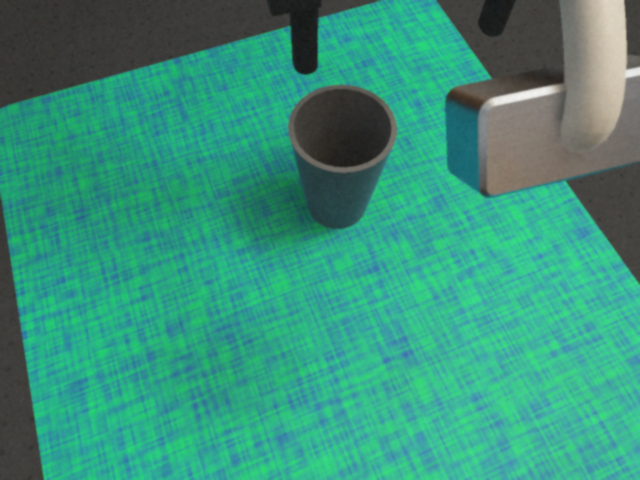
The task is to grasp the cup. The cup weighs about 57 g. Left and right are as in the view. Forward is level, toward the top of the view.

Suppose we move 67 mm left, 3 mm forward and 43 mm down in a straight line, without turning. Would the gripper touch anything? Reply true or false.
false
